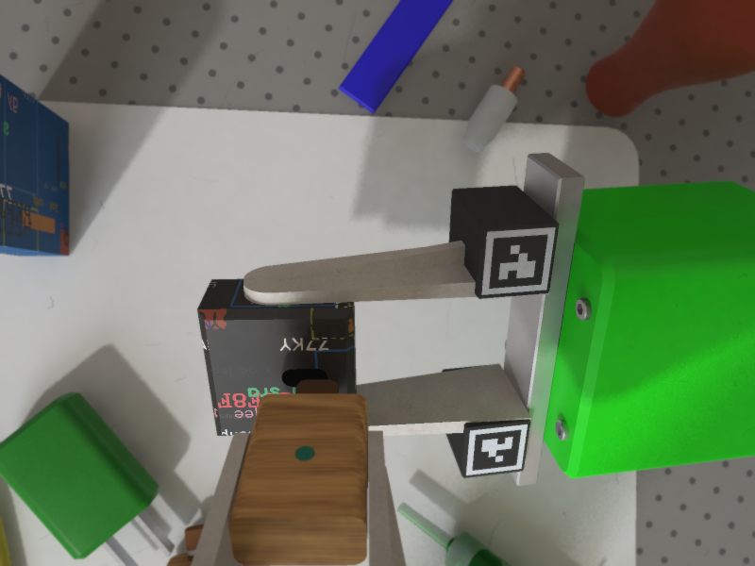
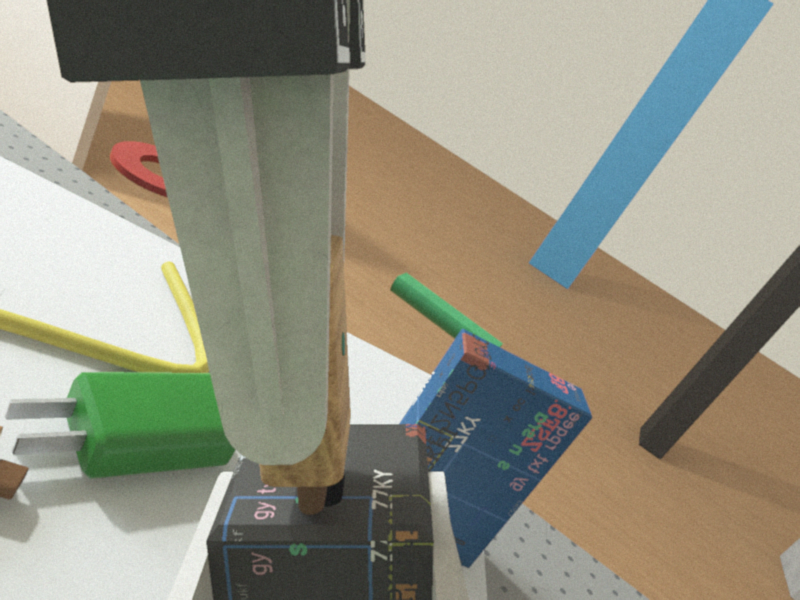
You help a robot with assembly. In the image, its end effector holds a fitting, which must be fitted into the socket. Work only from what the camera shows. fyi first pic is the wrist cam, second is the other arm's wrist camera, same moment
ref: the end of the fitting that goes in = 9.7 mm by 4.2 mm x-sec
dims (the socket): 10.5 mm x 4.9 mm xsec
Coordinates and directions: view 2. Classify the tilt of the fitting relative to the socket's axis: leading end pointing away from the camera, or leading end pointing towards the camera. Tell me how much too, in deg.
1 degree towards
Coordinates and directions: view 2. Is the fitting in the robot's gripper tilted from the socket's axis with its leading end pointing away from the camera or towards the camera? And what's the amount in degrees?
1 degree towards
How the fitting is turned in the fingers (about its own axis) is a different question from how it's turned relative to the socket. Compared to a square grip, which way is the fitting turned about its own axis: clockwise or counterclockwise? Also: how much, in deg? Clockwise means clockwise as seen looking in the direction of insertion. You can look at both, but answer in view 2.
0 degrees
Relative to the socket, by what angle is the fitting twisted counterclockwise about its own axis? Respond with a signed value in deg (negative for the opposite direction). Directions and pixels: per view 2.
0
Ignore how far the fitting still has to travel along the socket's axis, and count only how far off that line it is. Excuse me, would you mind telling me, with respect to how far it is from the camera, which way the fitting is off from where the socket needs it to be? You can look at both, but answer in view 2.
Too near the camera
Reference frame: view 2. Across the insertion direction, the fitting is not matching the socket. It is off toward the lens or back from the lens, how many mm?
Toward the lens, 3 mm.
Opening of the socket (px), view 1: (304, 377)
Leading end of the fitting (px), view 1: (318, 386)
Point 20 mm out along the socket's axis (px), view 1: (296, 438)
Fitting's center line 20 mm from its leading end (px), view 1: (310, 449)
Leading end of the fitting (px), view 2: (313, 496)
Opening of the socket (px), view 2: (329, 487)
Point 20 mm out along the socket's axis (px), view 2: (325, 382)
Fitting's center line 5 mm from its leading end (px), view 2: (311, 471)
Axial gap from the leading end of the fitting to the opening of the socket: 0 mm
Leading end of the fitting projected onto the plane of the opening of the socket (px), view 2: (313, 497)
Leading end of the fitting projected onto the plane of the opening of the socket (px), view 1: (318, 386)
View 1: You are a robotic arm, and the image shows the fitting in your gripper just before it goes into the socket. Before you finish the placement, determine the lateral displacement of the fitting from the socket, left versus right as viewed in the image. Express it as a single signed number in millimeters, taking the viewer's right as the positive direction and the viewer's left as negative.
+3 mm
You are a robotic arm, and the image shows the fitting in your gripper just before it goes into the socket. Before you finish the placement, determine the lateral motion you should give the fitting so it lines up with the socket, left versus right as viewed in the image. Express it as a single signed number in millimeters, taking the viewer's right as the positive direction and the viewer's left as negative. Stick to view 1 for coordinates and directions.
-3 mm
